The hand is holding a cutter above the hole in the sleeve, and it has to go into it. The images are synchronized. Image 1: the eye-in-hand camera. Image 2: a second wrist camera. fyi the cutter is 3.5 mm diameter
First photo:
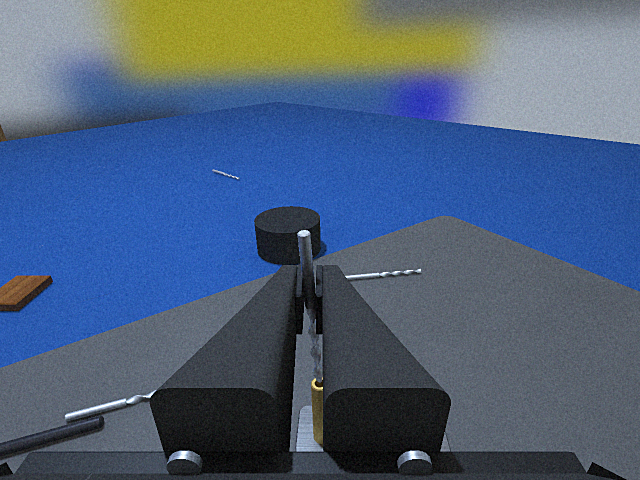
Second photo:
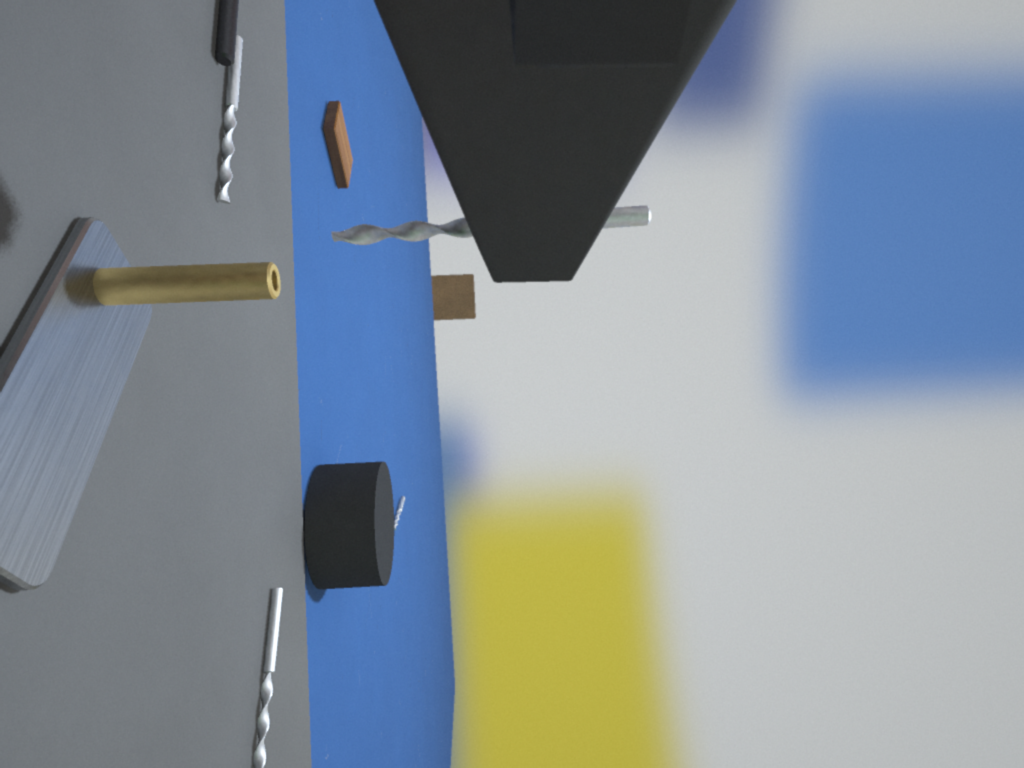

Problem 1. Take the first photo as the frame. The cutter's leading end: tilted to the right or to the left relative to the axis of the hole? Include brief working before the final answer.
Leading end at (318, 379)
50 mm back along its center line: (305, 247)
If it were straight, that would be at (313, 247)
The difference has a component of 8.7 px to the left
At about 3.66 px/mm, that's 8.7 / 3.66 = 2.4 mm
Its rear end leans asin(2.4 / 50) = 3° that way, so its leading end points to the right
Answer: Right
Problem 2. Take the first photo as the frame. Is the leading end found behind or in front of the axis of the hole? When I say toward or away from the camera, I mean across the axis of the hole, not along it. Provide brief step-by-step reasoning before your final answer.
The first photo: leading end at (318, 379), hole at (319, 383)
The second photo: leading end at (333, 236), hole at (275, 280)
Let g be the gap along the axis, d the offset away from the first photo's camera, and s the offset to the right in the first photo
s ≈ -0.5 mm
In the first photo it looks 1.3 mm out along the axis: 0.67 g + 0.74 d = 1.3
In the second photo it looks 10.0 mm out along the axis: 0.96 g + 0.21 d - 0.2 s = 10.0
Solving: g = 12.4 mm, d = -9.5 mm
Answer: In front
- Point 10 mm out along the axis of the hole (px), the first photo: (319, 363)
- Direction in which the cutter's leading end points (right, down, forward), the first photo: [0.07, 0.89, 0.46]
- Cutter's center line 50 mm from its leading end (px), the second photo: (622, 217)
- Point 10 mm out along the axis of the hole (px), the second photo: (331, 278)
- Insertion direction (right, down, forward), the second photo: [-1.00, 0.04, -0.04]
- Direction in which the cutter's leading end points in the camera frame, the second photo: [-0.99, 0.08, -0.07]
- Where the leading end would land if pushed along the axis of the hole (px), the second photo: (258, 239)
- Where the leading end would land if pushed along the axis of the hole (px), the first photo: (319, 404)
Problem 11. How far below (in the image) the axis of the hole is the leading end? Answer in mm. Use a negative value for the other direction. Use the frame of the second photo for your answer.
-7.2
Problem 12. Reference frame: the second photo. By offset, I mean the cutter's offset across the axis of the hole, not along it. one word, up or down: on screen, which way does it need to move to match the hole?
down
